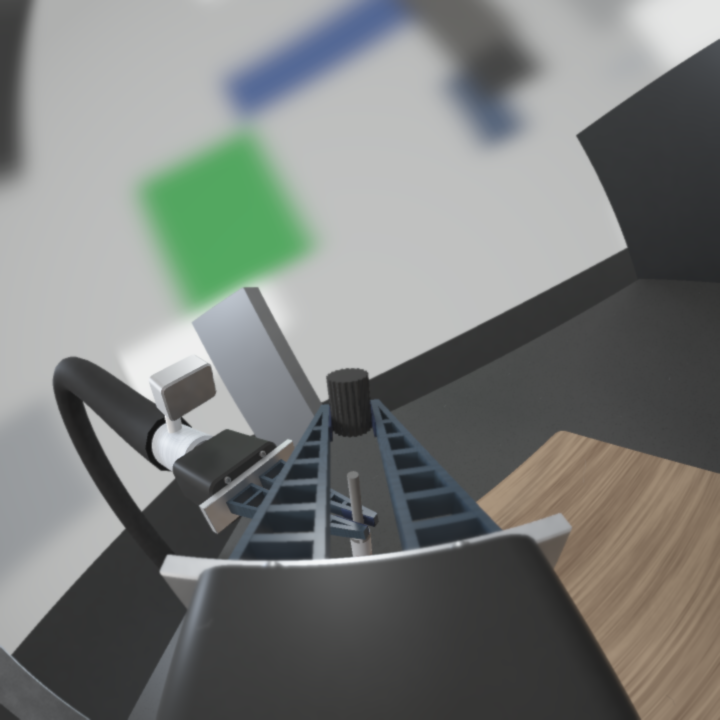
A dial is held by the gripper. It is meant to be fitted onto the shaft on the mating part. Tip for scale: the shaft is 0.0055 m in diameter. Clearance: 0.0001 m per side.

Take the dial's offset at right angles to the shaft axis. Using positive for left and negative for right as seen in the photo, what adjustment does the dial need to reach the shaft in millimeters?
+2.2 mm
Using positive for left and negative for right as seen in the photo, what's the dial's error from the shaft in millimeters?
-2.2 mm
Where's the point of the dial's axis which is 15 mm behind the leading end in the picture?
(349, 395)
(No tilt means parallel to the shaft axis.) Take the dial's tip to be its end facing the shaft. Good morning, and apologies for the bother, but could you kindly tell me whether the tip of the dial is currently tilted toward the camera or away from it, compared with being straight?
Toward
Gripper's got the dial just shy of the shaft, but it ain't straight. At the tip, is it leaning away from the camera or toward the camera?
Toward
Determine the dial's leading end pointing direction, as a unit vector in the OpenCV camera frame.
[0.08, 0.95, 0.30]
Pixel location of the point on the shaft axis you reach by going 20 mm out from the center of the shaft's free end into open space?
(348, 440)
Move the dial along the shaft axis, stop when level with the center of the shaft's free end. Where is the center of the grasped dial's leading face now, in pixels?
(357, 478)
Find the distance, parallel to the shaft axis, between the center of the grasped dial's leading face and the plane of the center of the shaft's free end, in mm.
28.7 mm
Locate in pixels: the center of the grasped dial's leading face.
(352, 427)
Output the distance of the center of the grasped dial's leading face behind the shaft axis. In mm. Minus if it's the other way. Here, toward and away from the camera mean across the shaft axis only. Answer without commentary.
-2.8
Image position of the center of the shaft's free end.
(352, 474)
